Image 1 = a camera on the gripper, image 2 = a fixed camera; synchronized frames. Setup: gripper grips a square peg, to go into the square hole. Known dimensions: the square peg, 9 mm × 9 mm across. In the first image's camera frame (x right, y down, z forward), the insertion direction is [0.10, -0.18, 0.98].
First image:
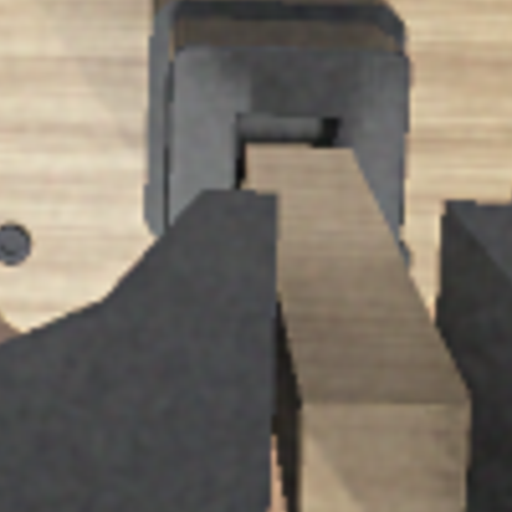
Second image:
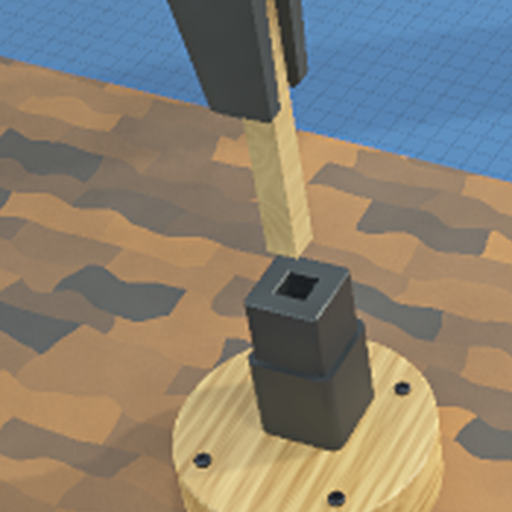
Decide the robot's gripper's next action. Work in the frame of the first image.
It's lined up and straight, so push it straight in.
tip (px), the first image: [295, 196]
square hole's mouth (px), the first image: [286, 165]
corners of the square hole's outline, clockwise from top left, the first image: [238, 116], [337, 119], [333, 215], [234, 211]
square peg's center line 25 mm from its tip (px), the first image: [315, 261]
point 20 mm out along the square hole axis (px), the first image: [299, 209]
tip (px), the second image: [290, 245]
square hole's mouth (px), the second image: [296, 285]
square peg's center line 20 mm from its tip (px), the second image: [280, 187]
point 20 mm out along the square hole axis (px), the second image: [287, 229]
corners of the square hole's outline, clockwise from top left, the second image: [289, 270], [319, 277], [304, 299], [274, 292]
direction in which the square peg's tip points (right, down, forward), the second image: [0.07, 0.75, 0.66]
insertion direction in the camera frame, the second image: [0.07, 0.75, 0.66]
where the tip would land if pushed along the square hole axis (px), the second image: [297, 285]
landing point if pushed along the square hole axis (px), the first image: [286, 166]
